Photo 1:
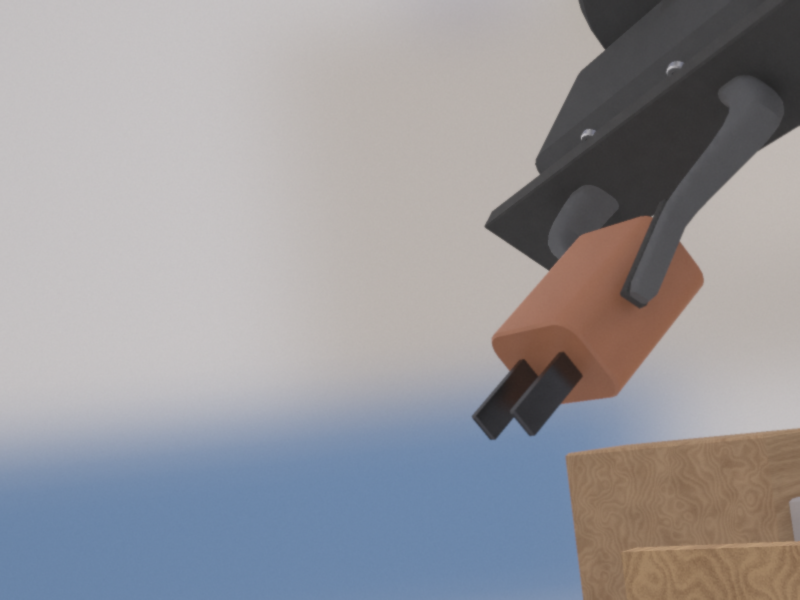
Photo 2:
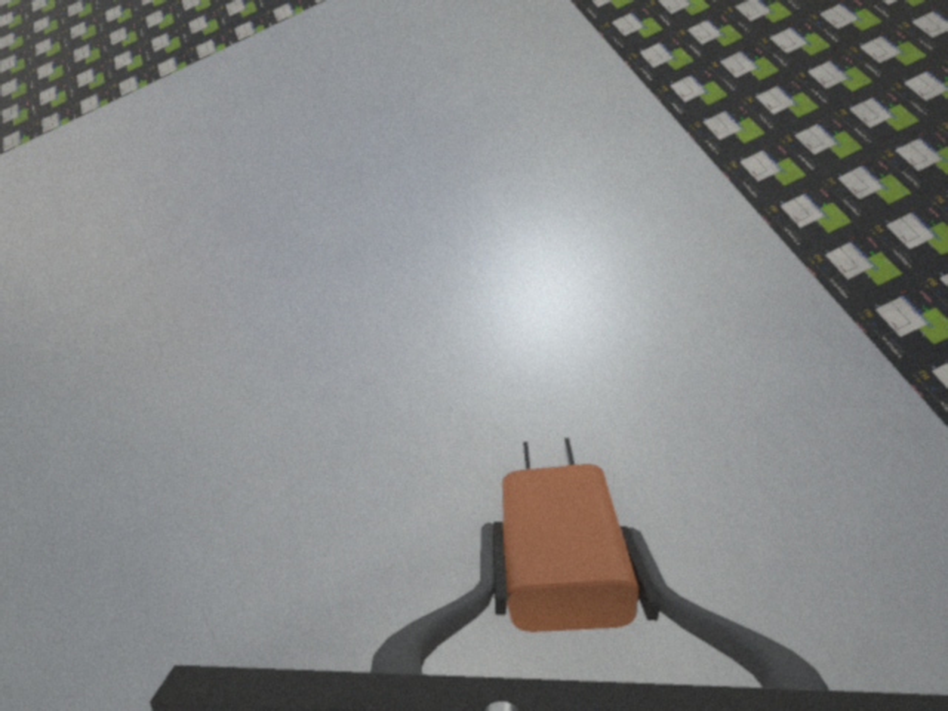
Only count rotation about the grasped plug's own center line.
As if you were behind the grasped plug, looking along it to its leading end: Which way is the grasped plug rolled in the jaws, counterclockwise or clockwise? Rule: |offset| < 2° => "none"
Counterclockwise

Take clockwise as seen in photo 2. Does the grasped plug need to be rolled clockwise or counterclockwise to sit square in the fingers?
Clockwise
